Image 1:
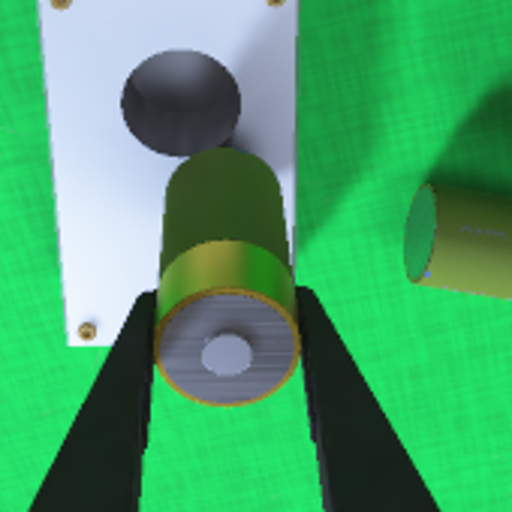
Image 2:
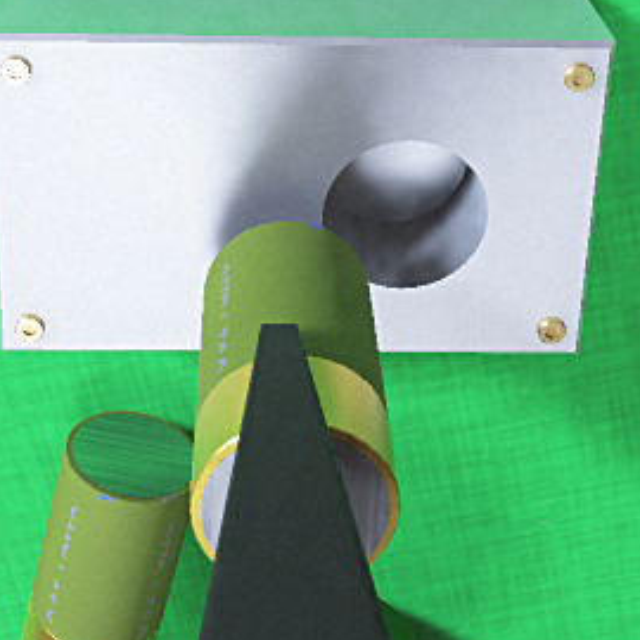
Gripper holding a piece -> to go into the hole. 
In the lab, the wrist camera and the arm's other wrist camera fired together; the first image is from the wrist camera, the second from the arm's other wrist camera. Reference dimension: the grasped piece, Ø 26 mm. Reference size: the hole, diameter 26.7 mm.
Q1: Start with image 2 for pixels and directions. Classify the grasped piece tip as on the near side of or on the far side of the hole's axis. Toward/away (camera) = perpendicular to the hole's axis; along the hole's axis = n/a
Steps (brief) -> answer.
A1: Image 2: tip at (286, 293), hole at (405, 216)
Image 1: tip at (223, 198), hole at (181, 104)
Let g be the gap along the axis, d the offset away from image 2's camera, and s the offset to the right in image 2
s ≈ -20.2 mm
In image 2 it looks 8.0 mm out along the axis: 0.49 g + 0.87 d + 0.08 s = 8.0
In image 1 it looks 20.1 mm out along the axis: 0.44 g - 0.2 d - 0.88 s = 20.1
Solving: g = 8.2 mm, d = 6.4 mm
Answer: Far side
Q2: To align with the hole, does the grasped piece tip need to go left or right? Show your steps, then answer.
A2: Tip at (286, 293), hole at (405, 216)
Gap along the axis ≈ 8.6 mm
Pushed straight in, it lands at (285, 264)
Its miss has a component of 125.0 px left
Scale that way ≈ 6.2 px/mm
Offset = 125.0 / 6.2 = 20.2 mm
Answer: Right
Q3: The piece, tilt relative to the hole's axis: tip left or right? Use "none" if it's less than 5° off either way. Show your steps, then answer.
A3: Tip at (286, 293)
10 mm back along its center line: (288, 329)
If it were straight, that would be at (288, 329)
The difference has a component of 0.0 px left
At about 6.67 px/mm, that's 0.0 / 6.67 = 0.0 mm
Its back end leans asin(0.0 / 10) = 0° that way
Answer: none
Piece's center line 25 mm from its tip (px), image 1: (225, 265)
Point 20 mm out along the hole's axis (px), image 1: (178, 147)
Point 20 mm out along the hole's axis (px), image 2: (419, 282)
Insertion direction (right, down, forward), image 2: [-0.03, -0.37, 0.93]
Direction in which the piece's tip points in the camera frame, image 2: [-0.03, -0.37, 0.93]
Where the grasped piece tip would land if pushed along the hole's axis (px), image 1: (223, 178)
